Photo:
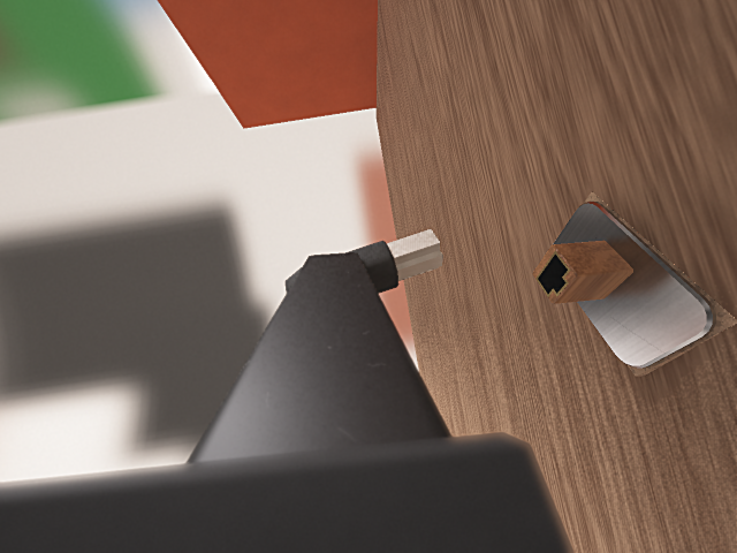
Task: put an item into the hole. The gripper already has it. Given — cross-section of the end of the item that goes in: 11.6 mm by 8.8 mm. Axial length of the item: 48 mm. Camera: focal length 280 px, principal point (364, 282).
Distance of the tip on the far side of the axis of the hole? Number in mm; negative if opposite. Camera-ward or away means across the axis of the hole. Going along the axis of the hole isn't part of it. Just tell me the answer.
2.8

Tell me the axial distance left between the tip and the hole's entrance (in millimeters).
36.2 mm

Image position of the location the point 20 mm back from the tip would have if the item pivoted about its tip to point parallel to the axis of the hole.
(373, 253)

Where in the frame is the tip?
(435, 248)

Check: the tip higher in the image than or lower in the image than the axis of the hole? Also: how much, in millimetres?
higher, 11.5 mm

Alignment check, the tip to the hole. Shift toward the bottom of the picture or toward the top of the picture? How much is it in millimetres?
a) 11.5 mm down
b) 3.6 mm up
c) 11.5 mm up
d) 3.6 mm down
a

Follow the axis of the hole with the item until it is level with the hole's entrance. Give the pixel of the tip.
(543, 239)

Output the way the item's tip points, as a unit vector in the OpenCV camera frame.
[0.95, -0.32, 0.04]

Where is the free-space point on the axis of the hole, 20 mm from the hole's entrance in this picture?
(491, 280)

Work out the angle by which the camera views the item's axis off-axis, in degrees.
72°

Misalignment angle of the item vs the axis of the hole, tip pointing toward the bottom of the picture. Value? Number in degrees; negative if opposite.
-14

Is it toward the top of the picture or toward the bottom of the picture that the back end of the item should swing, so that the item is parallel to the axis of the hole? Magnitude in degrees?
up, 14°

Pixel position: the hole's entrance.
(551, 274)

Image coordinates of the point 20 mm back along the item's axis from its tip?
(376, 268)
